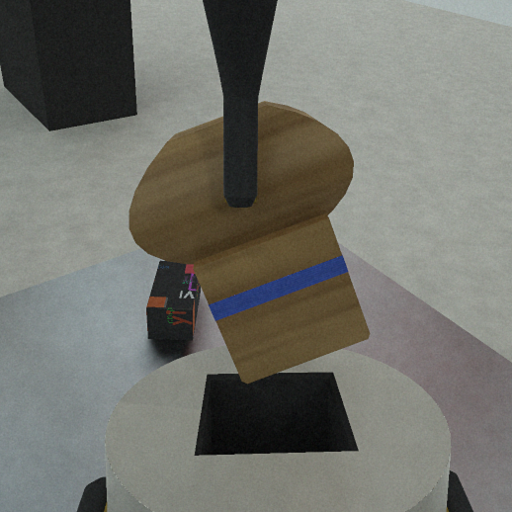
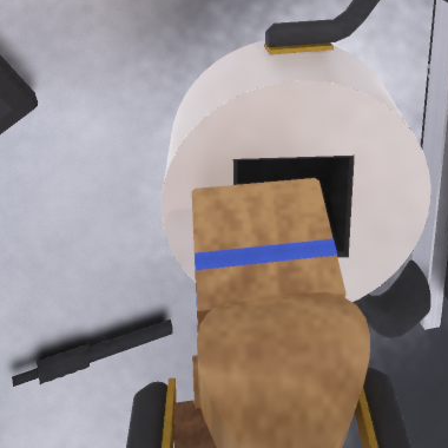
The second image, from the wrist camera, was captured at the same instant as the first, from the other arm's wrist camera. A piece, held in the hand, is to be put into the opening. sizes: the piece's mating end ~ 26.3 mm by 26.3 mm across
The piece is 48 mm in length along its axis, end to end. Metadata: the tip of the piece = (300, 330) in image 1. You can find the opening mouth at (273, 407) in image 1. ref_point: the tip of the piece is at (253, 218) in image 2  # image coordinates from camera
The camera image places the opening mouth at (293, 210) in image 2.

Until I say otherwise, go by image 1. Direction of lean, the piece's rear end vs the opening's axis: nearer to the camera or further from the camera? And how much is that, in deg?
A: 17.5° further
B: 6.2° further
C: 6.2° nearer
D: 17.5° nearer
C
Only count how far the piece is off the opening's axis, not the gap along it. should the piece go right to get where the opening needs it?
no
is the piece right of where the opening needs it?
yes
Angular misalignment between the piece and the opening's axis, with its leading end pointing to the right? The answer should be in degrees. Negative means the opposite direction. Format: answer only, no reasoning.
20.8
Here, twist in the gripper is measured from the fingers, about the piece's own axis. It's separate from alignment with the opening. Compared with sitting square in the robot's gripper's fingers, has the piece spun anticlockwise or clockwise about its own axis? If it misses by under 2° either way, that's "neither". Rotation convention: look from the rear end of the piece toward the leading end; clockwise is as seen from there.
neither
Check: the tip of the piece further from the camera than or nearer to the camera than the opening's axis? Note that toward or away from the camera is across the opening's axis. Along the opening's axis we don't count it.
further
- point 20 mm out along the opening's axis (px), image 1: (275, 312)
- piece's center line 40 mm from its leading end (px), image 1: (233, 159)
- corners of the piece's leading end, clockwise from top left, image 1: (246, 324), (344, 287), (368, 339), (247, 383)
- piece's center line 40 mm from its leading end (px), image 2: (280, 420)
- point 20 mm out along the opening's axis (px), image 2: (303, 264)
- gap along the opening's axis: 11.8 mm
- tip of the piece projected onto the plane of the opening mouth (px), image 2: (251, 189)
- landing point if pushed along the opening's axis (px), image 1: (299, 381)
